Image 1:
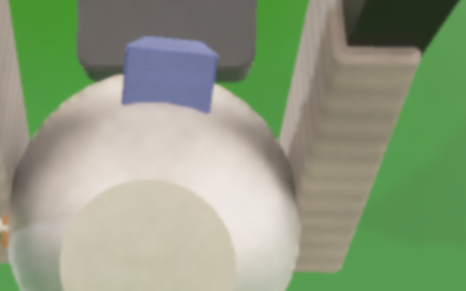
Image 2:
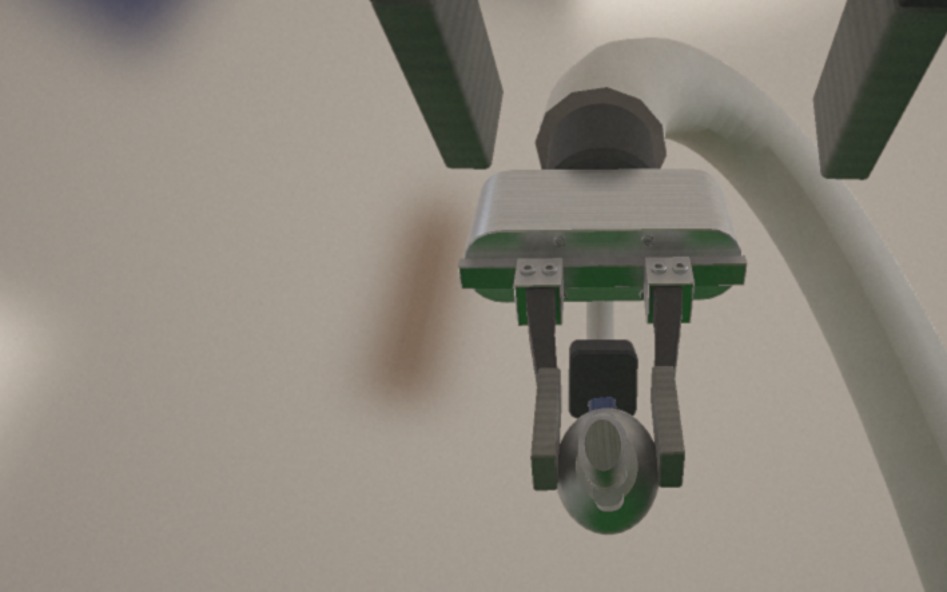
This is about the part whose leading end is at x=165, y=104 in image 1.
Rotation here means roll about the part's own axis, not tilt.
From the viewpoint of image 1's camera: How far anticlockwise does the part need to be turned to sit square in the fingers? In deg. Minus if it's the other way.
4
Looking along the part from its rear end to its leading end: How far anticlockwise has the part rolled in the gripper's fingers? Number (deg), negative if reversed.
-4
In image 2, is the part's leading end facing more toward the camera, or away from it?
Toward
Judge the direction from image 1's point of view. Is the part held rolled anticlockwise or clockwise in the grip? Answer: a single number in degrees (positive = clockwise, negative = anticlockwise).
4
